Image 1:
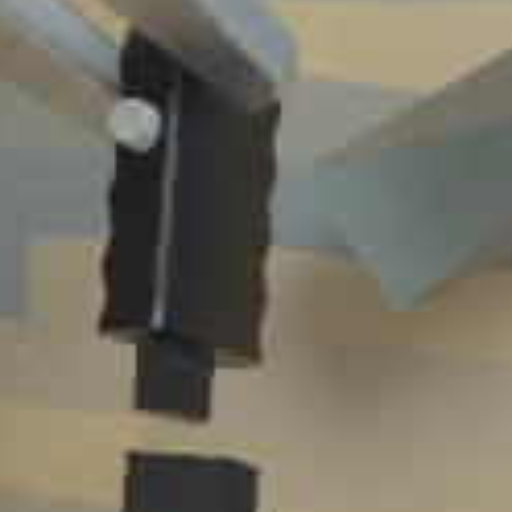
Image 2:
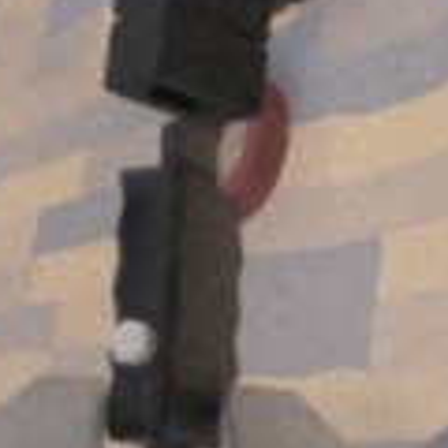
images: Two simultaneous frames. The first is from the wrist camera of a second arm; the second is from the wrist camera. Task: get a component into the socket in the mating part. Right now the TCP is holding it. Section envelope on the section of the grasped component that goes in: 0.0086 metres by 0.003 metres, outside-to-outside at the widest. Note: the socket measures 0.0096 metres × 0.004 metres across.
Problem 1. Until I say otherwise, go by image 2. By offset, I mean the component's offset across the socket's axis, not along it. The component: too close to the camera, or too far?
Too close

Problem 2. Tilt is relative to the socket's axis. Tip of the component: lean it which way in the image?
Right

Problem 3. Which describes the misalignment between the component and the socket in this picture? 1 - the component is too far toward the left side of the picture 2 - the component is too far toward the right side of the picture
2

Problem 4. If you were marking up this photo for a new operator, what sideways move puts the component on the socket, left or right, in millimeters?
Left, 1 mm
